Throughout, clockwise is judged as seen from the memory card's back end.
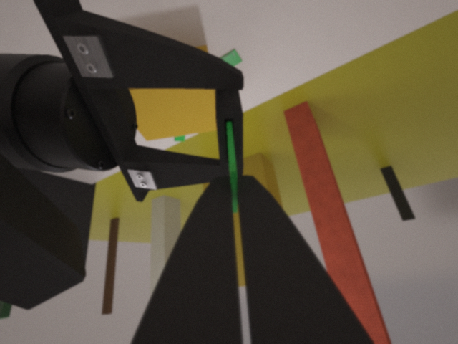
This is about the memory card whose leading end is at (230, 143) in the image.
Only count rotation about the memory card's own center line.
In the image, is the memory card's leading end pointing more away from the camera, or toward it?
Away
